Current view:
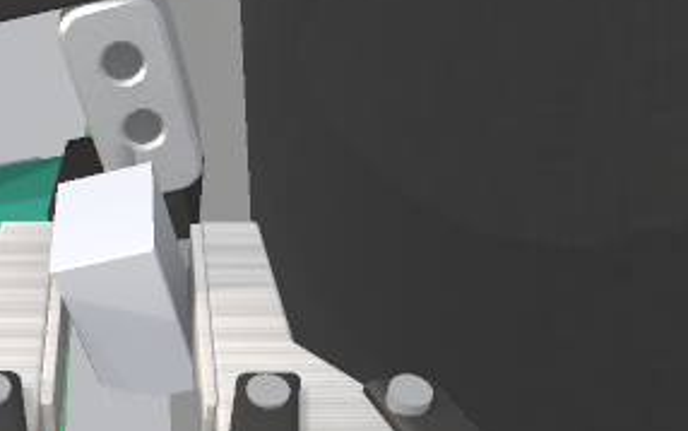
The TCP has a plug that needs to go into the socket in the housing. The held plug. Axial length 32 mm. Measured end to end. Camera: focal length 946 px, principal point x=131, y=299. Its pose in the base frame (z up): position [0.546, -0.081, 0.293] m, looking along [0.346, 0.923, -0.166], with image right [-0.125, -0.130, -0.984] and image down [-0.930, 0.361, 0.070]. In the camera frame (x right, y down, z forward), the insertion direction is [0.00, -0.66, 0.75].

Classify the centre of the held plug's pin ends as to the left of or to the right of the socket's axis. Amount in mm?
left, 0.3 mm

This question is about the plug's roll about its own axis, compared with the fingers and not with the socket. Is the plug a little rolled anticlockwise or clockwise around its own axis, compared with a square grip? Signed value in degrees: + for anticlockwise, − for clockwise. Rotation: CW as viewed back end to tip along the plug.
16

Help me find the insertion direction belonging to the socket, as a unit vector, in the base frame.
[0.88, 0.45, -0.17]

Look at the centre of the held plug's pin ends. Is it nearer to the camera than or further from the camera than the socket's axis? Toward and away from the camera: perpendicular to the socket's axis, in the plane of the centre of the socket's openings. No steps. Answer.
further

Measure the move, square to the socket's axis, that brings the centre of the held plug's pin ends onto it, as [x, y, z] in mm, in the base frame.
[3.6, -6.9, 0.1]

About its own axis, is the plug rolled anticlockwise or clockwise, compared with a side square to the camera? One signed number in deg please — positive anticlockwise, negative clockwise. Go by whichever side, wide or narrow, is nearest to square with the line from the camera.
16

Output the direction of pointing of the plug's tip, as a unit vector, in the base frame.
[0.88, 0.45, -0.17]

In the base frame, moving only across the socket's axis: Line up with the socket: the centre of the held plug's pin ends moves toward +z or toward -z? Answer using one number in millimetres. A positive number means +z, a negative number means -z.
0.1

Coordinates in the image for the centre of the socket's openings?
x=133, y=97

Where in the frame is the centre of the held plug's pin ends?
x=130, y=189

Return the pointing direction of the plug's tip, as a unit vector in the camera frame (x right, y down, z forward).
[0.00, -0.66, 0.75]

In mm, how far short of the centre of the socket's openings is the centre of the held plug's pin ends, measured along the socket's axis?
13.8 mm

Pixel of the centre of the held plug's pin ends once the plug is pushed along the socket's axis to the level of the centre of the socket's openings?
x=130, y=140

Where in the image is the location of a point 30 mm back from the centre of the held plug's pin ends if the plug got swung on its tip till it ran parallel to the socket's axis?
x=130, y=324

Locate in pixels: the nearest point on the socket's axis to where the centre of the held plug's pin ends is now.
x=133, y=145
